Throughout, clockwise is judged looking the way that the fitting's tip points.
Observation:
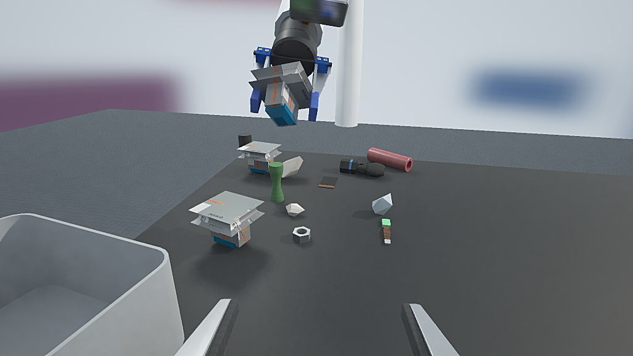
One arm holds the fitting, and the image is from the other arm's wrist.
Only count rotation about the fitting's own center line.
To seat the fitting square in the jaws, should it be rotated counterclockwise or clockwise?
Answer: Counterclockwise

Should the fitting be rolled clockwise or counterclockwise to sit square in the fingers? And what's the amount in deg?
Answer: Counterclockwise, 25.0°
